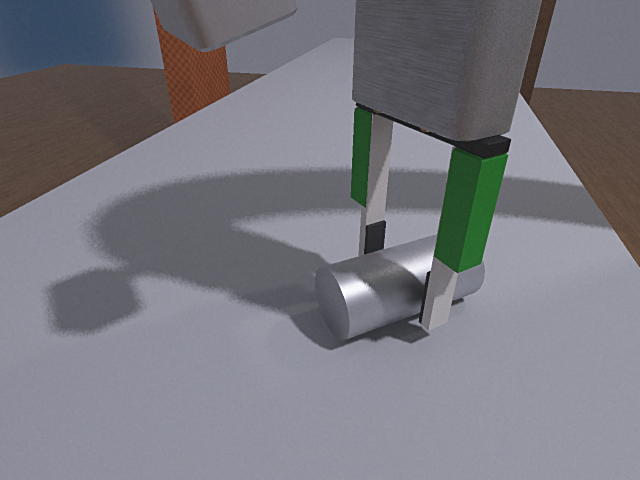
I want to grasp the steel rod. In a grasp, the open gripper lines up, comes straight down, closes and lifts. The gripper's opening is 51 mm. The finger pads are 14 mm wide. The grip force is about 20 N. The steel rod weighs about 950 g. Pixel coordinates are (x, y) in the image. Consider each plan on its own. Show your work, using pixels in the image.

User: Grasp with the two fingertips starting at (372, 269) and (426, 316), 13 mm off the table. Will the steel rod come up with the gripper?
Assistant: Way in: clear.
The fingers overlap it by 29 mm from their tips.
Width at the pads: 41 mm
Once gripped, the pads press on it head-on.
Weight: about 950 g
Center of mass: (399, 281), 1 mm horizontally from the middle of where it's gripped
The pads can hold that.
Answer: Yes

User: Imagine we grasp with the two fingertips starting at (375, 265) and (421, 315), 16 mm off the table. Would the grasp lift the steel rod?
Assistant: Way in: clear.
The fingers overlap it by 25 mm from their tips.
Width at the pads: 41 mm
Once gripped, the pads press on it head-on.
Weight: about 950 g
Center of mass: (399, 281), 2 mm horizontally from the middle of where it's gripped
The pads can hold that.
Answer: Yes.

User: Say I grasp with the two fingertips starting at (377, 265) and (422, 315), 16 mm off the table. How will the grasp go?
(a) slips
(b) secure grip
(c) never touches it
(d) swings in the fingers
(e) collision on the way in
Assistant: Way in: clear.
The fingers overlap it by 26 mm from their tips.
Width at the pads: 41 mm
Once gripped, the pads press on it head-on.
Weight: about 950 g
Center of mass: (399, 281), 1 mm horizontally from the middle of where it's gripped
The pads can hold that.
Answer: b

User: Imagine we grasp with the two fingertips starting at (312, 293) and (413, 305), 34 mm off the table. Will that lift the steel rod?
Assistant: Way in: clear.
The fingers overlap it by 8 mm from their tips.
They meet a corner or a slope.
That's too steep for friction to hold.
Answer: No

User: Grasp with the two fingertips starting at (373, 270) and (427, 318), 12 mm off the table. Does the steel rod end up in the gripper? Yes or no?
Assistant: Way in: clear.
The fingers overlap it by 29 mm from their tips.
Width at the pads: 42 mm
Once gripped, the pads press on it head-on.
Weight: about 950 g
Center of mass: (399, 281), 1 mm horizontally from the middle of where it's gripped
The pads can hold that.
Answer: Yes
